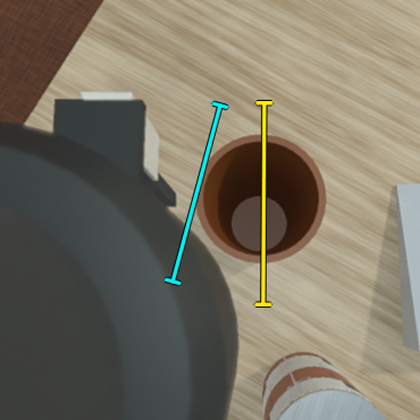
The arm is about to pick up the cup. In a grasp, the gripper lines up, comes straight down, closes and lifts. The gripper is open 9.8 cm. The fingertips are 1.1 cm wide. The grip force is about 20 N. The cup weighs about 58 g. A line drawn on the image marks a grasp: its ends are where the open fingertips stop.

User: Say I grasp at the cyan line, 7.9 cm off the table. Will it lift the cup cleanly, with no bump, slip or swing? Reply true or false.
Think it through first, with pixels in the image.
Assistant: Open fingertips: (172, 281) and (220, 105)
Way in: clear.
The fingers overlap it by 2.9 cm from their tips.
They meet a corner or a slope.
That's too steep for friction to hold.
Answer: false
